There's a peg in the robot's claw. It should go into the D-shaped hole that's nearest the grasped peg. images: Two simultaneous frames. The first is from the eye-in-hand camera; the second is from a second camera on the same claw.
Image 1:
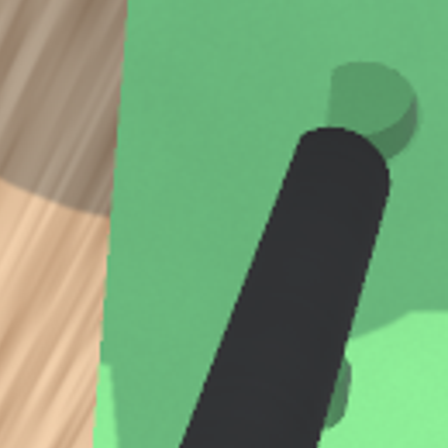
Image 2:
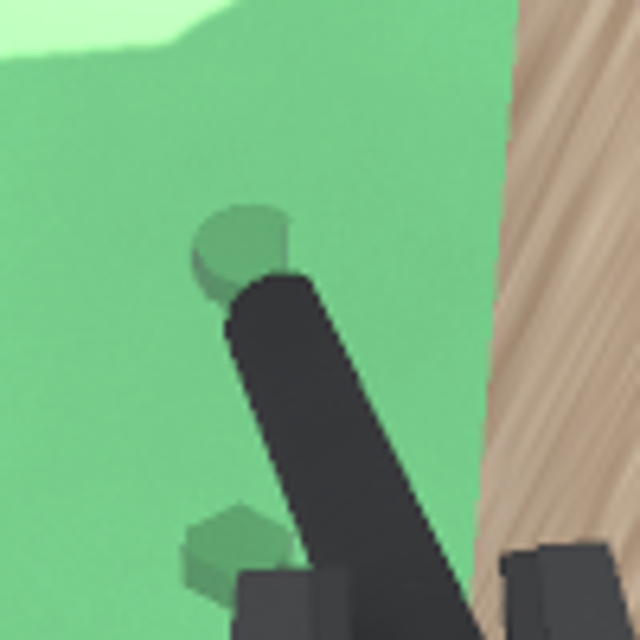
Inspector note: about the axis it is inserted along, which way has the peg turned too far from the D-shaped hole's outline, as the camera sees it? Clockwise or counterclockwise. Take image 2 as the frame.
counterclockwise
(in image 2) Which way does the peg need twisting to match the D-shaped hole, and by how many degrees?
Clockwise, 8°
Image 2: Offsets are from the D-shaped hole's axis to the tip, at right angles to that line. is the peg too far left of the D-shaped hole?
no
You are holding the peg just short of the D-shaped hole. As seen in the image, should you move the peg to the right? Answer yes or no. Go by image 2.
No
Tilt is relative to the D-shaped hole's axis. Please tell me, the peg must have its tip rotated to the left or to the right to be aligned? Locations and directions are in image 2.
To the right.
